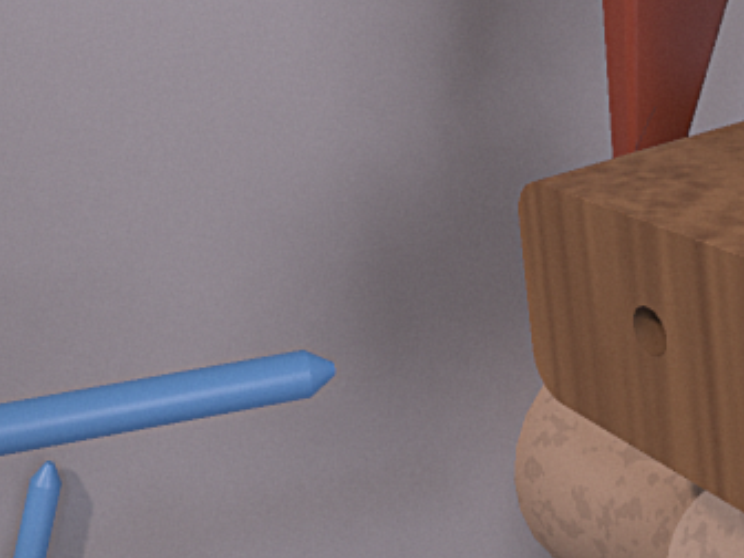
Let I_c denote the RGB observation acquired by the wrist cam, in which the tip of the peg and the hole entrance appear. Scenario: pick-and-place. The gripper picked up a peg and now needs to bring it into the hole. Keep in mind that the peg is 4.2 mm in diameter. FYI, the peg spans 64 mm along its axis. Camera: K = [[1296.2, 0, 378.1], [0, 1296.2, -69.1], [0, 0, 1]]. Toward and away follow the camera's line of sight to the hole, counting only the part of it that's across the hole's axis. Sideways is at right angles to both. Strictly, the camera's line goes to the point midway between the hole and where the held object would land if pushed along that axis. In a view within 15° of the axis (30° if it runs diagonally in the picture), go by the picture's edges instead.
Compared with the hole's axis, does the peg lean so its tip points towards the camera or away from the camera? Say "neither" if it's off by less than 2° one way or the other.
towards

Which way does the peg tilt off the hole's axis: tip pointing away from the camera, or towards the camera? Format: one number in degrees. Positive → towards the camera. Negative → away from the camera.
10

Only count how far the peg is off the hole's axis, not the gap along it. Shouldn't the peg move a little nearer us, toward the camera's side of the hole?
Yes

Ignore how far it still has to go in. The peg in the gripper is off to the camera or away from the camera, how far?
Away from the camera, 7 mm.

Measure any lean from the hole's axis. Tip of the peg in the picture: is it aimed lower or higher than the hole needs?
lower

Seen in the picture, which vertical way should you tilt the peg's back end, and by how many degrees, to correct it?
Down, 8°
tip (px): [333, 368]
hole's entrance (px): [649, 331]
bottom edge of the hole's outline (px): [659, 356]
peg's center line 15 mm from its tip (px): [167, 399]
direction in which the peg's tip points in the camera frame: [0.96, -0.09, 0.26]
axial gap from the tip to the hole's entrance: 29 mm
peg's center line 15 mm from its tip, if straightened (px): [177, 422]
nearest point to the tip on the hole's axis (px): [384, 430]
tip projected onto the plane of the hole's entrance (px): [587, 282]
